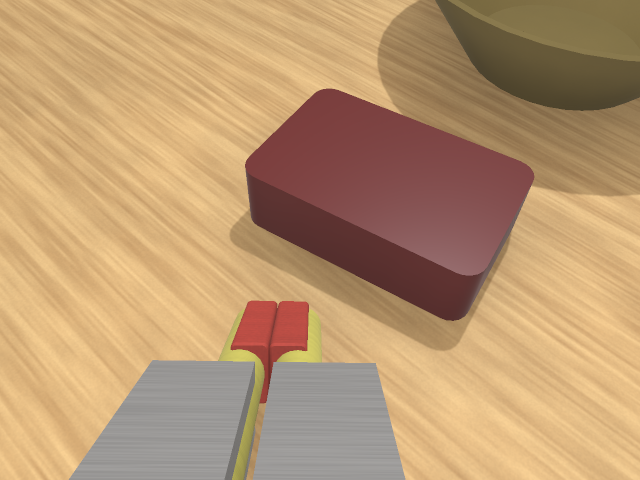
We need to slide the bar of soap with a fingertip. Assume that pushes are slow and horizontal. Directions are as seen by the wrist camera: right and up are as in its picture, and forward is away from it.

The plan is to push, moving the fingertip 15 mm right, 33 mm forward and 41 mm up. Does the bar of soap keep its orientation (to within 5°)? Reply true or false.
false
